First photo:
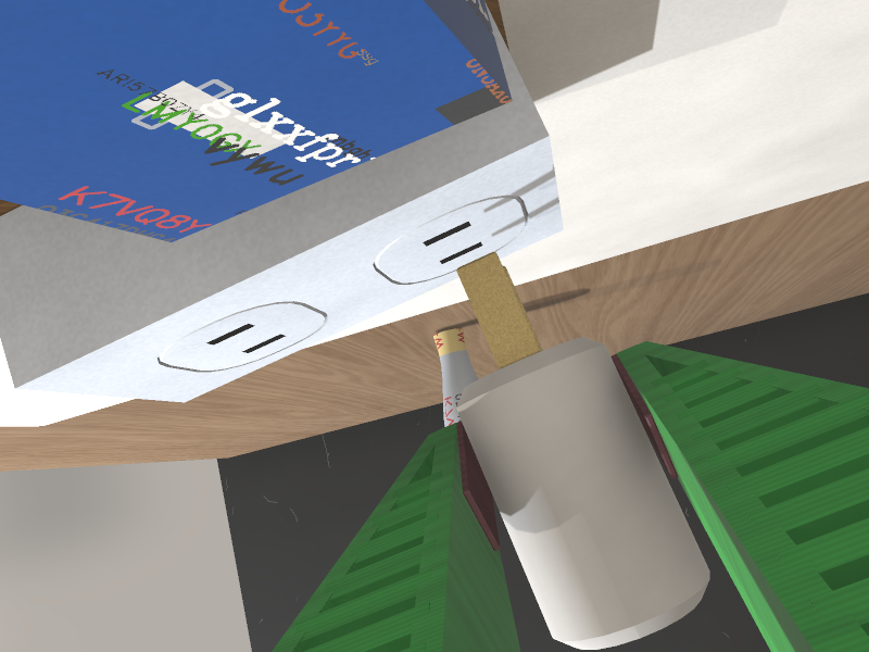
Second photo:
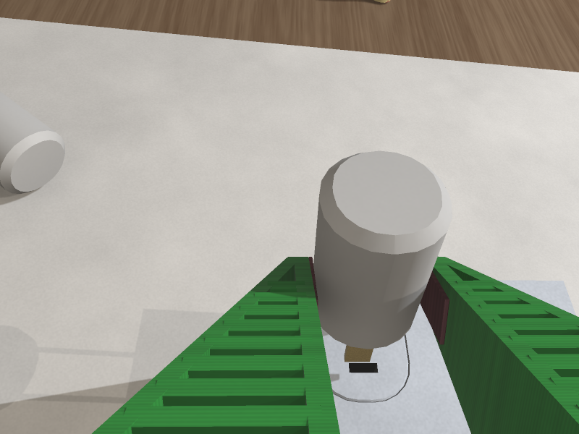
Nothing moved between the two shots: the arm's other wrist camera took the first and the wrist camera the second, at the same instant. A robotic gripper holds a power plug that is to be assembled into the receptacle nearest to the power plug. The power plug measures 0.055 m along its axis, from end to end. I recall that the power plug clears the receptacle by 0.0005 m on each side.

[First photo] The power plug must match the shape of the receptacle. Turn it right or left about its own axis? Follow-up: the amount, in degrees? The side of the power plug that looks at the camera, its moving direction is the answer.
1° right
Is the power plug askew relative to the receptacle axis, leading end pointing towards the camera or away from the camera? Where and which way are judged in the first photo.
towards
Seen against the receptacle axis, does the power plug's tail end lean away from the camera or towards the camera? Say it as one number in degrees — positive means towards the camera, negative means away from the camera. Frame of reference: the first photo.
-3
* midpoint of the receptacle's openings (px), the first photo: [454, 244]
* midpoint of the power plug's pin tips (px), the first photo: [481, 266]
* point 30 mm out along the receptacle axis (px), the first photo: [532, 424]
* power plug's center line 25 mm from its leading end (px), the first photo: [548, 418]
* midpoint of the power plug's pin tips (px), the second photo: [354, 336]
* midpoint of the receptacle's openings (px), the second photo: [361, 344]
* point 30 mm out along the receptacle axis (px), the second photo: [377, 287]
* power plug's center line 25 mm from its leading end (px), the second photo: [366, 282]
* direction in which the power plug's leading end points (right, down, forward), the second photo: [-0.01, 0.66, 0.75]
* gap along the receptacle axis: 5.1 mm
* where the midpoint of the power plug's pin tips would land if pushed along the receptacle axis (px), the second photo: [352, 345]
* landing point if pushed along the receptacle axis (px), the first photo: [468, 237]
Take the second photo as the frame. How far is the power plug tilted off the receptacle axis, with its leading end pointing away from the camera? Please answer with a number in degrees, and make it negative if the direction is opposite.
-3
